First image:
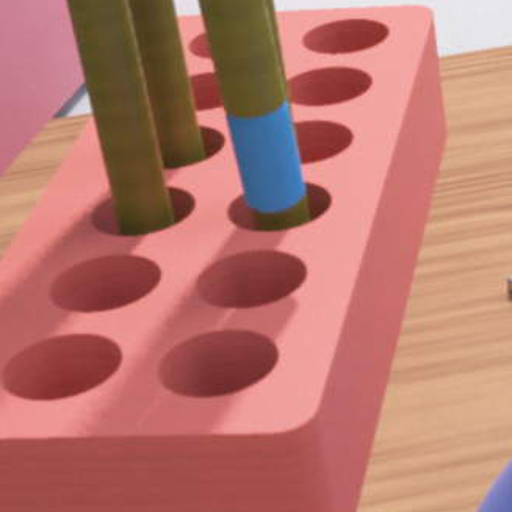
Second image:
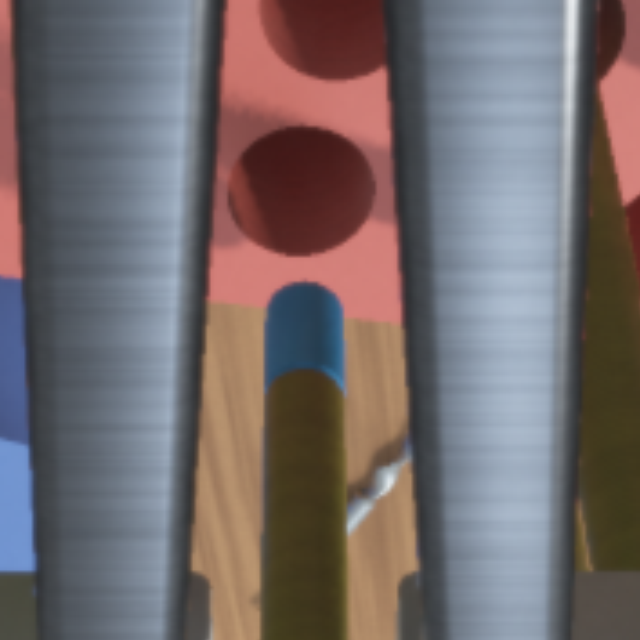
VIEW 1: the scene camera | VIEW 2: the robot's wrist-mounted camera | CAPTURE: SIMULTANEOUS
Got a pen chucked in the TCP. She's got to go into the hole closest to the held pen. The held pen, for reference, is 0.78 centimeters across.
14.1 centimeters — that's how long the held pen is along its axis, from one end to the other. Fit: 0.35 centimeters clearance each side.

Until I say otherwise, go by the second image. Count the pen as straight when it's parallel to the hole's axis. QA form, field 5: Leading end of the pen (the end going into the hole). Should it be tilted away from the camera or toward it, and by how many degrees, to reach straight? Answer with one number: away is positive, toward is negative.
-2.4°
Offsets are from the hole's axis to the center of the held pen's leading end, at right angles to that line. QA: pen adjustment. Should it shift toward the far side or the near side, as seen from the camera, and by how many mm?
Near side, 5.0 mm
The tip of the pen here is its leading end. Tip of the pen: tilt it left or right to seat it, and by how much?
Left by 2.6°
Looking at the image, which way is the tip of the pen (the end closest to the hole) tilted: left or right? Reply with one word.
right
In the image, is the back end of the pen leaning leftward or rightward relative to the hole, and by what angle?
Leftward, 2.6°
